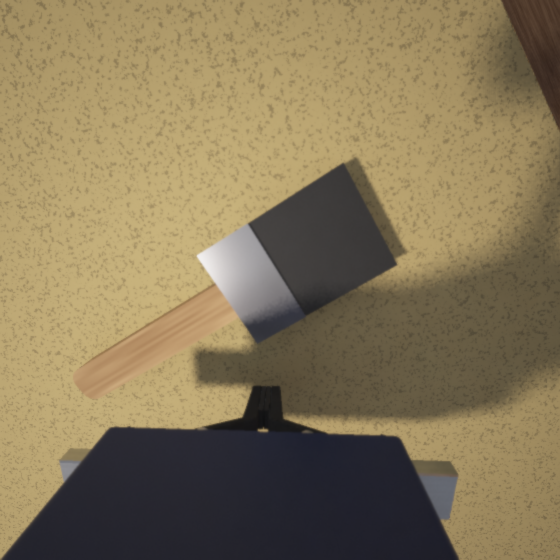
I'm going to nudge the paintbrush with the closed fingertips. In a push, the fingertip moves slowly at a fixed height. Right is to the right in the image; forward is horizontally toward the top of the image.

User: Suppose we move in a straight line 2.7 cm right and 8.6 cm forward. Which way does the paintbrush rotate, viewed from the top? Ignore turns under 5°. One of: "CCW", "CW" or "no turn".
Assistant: CCW
